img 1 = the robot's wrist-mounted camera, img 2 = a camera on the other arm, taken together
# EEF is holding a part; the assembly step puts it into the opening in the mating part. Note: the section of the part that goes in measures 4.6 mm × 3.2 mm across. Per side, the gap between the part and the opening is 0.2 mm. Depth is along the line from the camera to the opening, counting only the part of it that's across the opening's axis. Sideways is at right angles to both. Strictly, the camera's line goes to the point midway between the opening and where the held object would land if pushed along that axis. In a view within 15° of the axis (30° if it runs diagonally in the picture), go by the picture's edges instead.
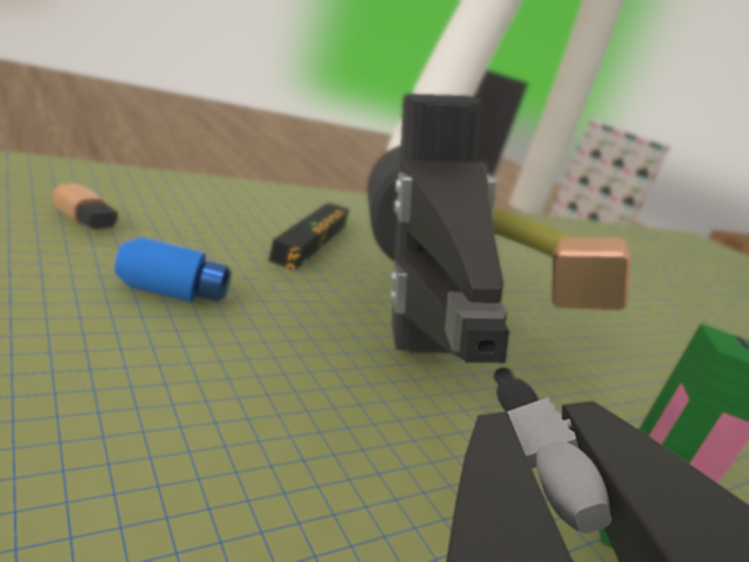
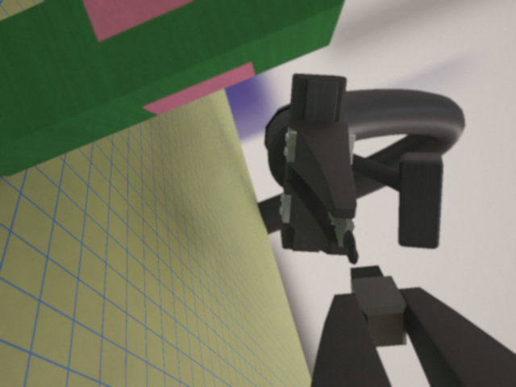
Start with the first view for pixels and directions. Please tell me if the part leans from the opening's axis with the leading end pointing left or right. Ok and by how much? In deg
Left, 3°
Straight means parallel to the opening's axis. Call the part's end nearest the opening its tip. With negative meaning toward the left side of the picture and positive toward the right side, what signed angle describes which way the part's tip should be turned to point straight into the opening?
+3°
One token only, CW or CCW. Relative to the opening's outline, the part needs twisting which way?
CW
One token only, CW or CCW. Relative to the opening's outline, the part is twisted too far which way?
CCW
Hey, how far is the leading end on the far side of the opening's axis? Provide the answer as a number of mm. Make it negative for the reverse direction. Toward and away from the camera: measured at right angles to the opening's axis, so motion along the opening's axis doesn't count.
+1
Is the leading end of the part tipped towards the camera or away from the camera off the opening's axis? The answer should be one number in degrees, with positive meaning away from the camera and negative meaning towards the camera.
+1
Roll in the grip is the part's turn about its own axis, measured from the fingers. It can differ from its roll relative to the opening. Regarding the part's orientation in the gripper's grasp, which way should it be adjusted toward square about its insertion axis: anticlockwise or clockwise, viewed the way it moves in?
Clockwise
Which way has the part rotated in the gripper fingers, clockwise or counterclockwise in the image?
Counterclockwise
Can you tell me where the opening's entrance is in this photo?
(487, 346)
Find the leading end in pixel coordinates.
(500, 371)
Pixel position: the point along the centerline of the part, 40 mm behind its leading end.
(570, 482)
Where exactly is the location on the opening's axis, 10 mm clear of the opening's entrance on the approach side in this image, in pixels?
(496, 366)
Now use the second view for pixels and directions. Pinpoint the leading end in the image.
(354, 261)
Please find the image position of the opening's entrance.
(364, 280)
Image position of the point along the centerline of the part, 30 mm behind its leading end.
(342, 222)
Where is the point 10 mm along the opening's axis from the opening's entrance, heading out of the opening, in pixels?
(358, 264)
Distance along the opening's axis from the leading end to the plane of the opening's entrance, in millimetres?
11 mm
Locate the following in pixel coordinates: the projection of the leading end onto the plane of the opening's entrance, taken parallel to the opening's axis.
(361, 278)
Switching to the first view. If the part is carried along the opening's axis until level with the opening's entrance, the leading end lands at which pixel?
(490, 350)
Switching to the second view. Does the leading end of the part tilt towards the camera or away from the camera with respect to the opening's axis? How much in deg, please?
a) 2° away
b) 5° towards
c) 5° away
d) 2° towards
a
